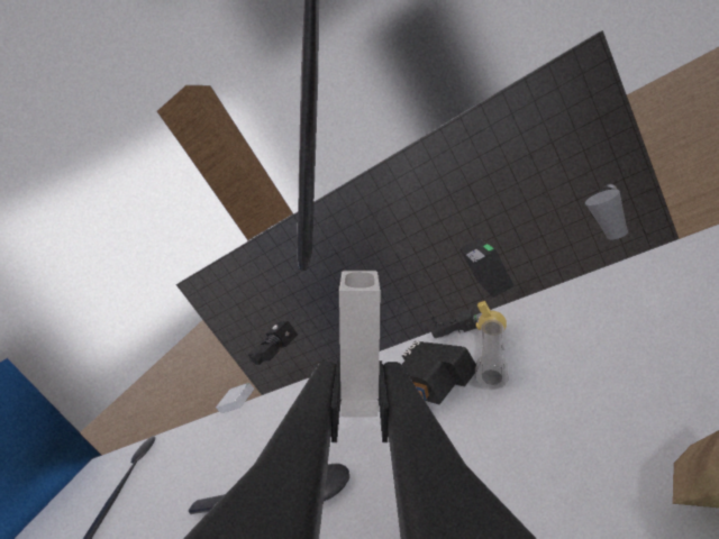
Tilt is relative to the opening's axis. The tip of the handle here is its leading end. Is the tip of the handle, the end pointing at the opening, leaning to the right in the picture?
No
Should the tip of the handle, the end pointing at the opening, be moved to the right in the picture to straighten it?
Yes
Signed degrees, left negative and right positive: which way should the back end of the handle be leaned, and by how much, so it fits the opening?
-4°
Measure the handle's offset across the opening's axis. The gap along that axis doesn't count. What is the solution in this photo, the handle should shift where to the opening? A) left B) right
B
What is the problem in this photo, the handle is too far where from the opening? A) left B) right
A
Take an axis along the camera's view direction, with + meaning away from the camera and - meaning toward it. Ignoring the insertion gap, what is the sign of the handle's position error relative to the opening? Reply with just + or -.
+
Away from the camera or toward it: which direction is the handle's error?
Away from the camera.
